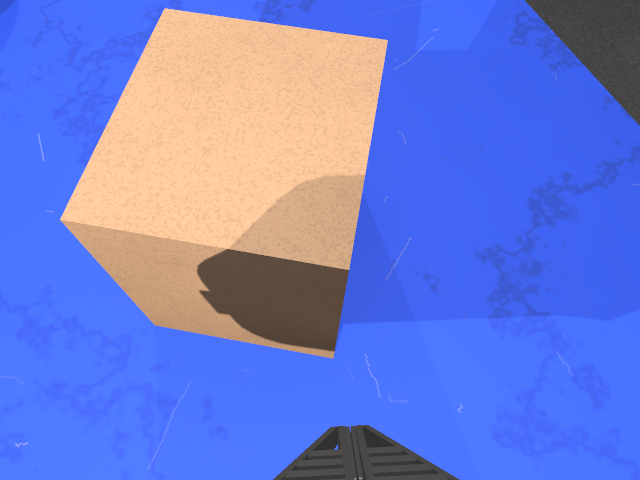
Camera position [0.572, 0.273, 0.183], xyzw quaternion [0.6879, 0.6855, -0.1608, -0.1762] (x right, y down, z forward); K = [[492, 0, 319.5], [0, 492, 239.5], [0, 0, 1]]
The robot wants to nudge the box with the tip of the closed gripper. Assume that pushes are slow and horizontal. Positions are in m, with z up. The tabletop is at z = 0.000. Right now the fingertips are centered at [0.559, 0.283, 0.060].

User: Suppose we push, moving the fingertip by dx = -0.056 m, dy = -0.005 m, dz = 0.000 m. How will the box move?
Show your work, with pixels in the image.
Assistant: The push goes from [349, 434] to [324, 225].
In the image, it goes mostly up.
The center of mass is at [257, 200]. Projected to the push's height, it's at [250, 165].
The push's line passes right of the center of mass.
Pushing up, right of the center of mass, turns it counterclockwise.
Answer: It slides, and turns counterclockwise by about 15° (seen from above).

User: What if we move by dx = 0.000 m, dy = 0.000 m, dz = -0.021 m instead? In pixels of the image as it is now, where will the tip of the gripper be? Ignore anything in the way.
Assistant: [343, 443]

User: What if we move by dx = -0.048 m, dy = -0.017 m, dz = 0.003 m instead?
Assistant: [283, 244]
